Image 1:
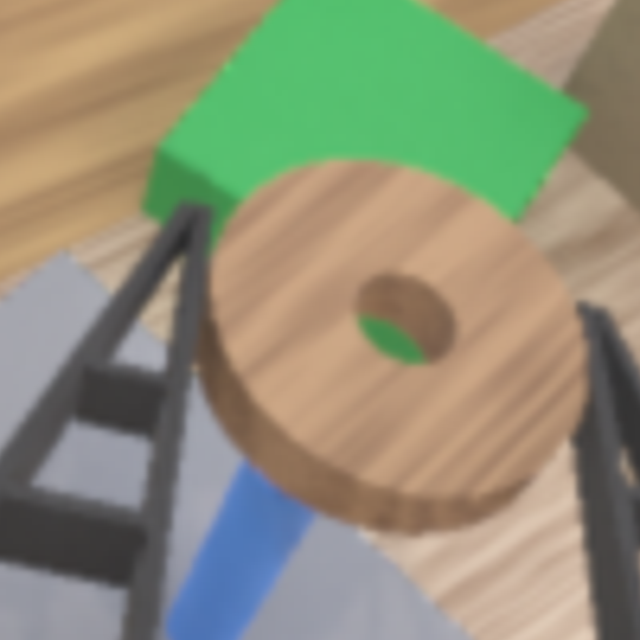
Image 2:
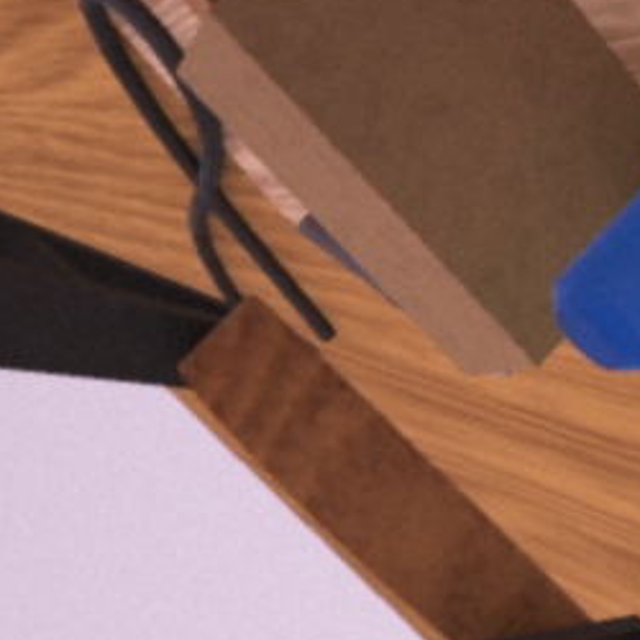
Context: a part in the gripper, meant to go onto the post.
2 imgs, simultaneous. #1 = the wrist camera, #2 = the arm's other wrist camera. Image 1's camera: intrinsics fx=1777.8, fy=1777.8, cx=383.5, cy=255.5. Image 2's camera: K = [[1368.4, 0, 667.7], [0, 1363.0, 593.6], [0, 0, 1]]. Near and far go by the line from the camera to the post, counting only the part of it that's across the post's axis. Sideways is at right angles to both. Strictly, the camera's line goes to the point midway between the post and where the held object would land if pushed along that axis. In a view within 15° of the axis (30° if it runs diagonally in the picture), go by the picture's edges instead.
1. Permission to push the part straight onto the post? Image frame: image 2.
Not yet. Tilt the part's back end 11° toward the camera, pivoting on its leading end. Move the part 1.8 mm right and 4.6 mm toward the camera. Then slide it straight on.
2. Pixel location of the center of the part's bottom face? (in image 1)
(376, 362)
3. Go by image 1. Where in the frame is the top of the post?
(300, 449)
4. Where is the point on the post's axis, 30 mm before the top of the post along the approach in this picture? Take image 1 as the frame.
(381, 301)
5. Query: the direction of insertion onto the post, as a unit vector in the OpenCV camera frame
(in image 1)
[-0.24, 0.46, 0.85]
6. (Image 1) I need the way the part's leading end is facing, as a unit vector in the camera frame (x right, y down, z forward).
[-0.35, 0.58, 0.74]
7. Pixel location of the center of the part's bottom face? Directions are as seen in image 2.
(433, 465)
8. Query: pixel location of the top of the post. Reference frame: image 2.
(586, 340)
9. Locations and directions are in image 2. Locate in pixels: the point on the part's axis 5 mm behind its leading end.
(382, 516)
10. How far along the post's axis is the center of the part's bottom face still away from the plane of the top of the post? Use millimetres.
12.8 mm
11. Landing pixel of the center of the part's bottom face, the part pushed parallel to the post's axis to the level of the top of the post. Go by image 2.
(553, 337)
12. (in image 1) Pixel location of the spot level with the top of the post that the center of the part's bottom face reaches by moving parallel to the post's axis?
(343, 420)
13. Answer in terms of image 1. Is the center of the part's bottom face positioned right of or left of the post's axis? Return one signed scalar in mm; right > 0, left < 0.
2.0
